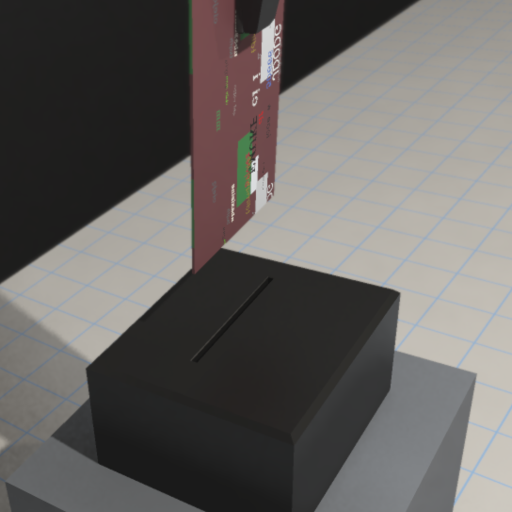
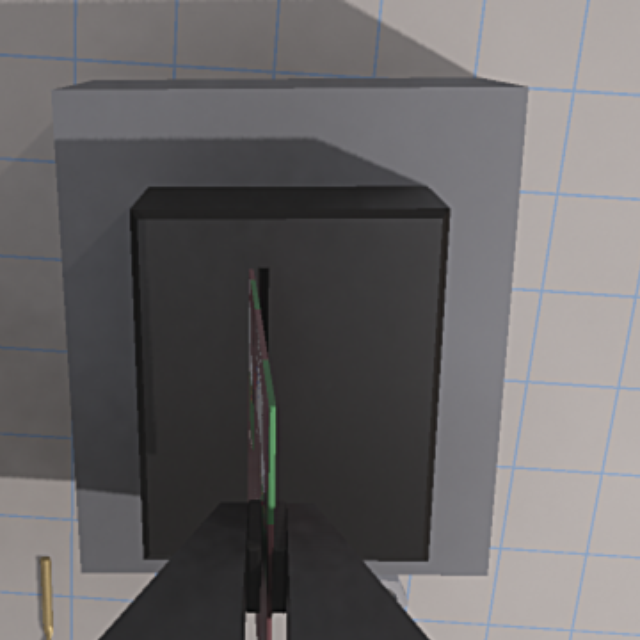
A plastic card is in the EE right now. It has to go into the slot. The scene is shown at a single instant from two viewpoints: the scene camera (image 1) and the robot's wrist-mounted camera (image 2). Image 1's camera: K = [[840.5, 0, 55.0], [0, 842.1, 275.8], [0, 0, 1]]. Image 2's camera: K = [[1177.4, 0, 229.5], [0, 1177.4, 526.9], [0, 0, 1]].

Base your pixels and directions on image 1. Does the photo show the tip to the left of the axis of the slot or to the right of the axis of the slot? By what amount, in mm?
right, 0.5 mm

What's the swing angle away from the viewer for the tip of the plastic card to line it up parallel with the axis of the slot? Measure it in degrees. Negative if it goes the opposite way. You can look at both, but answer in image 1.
-2.9

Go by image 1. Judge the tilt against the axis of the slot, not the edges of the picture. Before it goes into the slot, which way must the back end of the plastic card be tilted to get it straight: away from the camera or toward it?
The back end must be tilted 2.9° away from the camera.

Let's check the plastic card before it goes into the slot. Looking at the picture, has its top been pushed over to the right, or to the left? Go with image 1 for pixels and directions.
Right

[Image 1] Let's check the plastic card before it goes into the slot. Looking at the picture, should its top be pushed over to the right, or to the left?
Left

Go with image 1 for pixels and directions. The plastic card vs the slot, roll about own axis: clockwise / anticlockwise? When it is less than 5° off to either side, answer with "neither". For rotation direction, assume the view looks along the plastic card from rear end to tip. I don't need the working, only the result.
neither

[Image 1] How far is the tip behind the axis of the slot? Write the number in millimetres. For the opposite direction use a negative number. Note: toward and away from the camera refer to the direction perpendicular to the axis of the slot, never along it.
6.3

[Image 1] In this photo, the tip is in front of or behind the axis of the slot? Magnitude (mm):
behind, 6.3 mm
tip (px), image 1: (235, 232)
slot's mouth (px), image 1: (234, 316)
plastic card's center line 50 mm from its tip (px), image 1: (238, 87)
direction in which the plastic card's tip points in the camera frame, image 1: [0.10, 0.82, 0.57]
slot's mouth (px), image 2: (263, 387)
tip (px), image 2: (250, 398)
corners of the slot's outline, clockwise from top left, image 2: (259, 270), (267, 270), (266, 495), (258, 495)
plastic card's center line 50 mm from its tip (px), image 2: (259, 490)
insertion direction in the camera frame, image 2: [0.03, -0.38, 0.92]
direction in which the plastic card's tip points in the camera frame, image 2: [-0.02, -0.41, 0.91]
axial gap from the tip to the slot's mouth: 28.9 mm
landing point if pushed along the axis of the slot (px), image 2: (252, 363)
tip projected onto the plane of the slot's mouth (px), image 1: (236, 306)

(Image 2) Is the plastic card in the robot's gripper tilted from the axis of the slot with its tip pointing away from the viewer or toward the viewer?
toward

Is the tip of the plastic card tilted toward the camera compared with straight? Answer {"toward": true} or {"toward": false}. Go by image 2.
{"toward": true}
